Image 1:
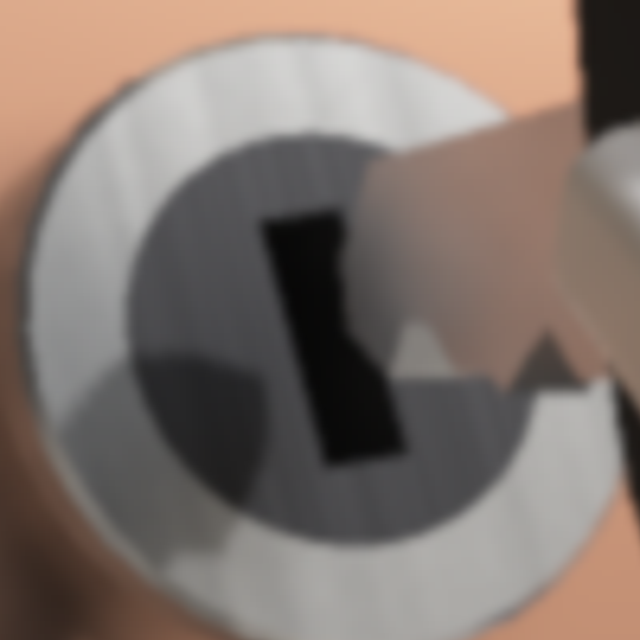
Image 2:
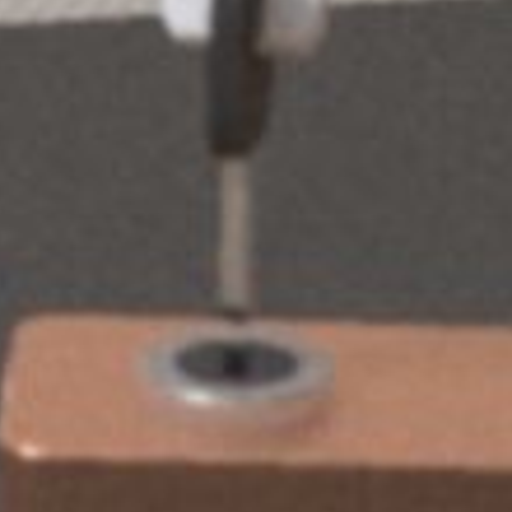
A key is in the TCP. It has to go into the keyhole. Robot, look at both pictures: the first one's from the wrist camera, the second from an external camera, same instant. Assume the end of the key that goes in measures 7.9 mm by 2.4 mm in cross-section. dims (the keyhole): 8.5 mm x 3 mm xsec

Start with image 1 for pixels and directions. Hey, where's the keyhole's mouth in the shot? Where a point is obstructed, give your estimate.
(332, 336)

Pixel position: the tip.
(382, 293)

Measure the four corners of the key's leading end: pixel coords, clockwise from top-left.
(341, 256), (415, 256), (422, 330), (348, 330)

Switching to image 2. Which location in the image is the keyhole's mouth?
(237, 363)

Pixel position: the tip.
(238, 321)

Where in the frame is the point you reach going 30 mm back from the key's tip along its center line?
(242, 48)

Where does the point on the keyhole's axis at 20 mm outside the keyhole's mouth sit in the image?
(241, 189)

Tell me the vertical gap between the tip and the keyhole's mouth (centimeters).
0.5 cm

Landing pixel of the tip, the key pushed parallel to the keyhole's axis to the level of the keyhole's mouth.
(237, 365)

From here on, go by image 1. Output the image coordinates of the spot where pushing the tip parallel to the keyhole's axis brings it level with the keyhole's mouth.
(325, 315)

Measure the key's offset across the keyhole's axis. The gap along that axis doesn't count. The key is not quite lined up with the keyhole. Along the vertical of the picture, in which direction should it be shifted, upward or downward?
Downward

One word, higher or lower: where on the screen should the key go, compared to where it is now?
lower

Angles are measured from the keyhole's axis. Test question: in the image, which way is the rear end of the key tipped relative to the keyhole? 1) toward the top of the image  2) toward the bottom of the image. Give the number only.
2

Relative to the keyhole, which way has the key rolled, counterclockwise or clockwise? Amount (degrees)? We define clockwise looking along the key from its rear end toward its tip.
clockwise, 9.4°

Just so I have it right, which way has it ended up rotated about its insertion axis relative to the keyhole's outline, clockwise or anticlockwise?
Clockwise

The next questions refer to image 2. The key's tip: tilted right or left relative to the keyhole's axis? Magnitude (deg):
right, 0.6°

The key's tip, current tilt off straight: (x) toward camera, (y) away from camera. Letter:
x

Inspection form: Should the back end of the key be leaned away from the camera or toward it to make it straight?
The back end should be leaned 3.4° toward the camera.
